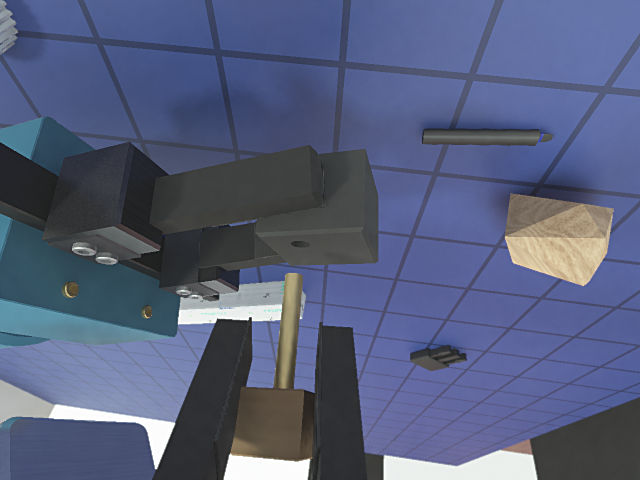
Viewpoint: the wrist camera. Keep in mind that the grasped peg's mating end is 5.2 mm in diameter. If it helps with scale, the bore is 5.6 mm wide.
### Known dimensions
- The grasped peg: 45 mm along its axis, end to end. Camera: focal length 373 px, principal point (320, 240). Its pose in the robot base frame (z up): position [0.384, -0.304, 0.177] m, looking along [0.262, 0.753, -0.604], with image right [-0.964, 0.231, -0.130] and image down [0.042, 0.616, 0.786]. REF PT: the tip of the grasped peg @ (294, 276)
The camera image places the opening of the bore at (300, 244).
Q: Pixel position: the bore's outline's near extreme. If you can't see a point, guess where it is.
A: (300, 240)
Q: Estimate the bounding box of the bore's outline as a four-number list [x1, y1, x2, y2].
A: [290, 240, 309, 247]
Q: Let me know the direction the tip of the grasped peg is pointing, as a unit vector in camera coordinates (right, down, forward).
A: [0.06, -0.90, 0.44]
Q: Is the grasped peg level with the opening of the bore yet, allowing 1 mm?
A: No
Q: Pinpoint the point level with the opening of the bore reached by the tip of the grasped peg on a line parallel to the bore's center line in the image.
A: (297, 245)
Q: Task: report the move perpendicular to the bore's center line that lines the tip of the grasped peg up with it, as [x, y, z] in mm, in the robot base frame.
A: [-1.2, -0.6, 0.2]
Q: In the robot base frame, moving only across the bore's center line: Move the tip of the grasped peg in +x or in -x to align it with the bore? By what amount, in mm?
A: -x, 1 mm
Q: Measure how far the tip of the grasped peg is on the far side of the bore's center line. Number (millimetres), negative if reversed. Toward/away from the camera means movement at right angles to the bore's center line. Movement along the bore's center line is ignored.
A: +1
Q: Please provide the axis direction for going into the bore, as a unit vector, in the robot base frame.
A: [0.00, -0.28, -0.96]
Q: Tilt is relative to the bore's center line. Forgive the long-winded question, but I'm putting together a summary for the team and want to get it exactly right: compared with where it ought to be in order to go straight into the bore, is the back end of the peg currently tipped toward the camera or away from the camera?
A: Toward
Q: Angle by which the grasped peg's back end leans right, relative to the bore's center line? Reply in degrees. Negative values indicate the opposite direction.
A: 0
